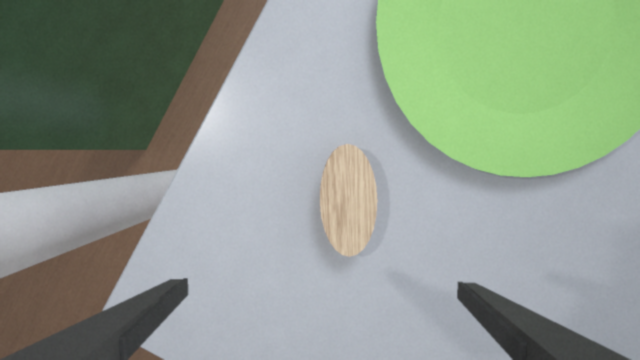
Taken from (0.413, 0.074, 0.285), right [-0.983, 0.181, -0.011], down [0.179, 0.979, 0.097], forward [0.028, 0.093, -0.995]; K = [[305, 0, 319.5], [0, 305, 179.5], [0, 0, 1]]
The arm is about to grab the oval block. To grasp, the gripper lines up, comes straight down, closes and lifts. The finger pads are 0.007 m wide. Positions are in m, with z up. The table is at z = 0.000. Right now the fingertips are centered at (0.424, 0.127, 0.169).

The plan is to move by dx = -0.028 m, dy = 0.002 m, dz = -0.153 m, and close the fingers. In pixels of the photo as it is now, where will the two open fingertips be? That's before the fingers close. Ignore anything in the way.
(294, 206) and (413, 207)

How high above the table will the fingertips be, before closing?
0.016 m

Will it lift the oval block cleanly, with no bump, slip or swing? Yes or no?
Yes

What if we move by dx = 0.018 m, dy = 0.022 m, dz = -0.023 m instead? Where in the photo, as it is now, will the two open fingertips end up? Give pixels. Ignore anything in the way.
(184, 315) and (405, 317)

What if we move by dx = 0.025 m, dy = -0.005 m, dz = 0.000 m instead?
(126, 285) and (392, 288)

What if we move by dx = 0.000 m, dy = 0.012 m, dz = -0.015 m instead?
(209, 296) and (445, 299)

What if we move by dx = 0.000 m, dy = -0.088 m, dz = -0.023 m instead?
(167, 76) and (406, 77)

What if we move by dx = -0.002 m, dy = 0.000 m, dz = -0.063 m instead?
(237, 239) and (414, 241)

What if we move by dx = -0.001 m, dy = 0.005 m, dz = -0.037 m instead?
(223, 264) and (428, 267)

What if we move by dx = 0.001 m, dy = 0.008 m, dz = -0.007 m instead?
(198, 297) and (451, 300)

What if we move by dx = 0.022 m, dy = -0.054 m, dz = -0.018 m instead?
(131, 159) and (371, 161)
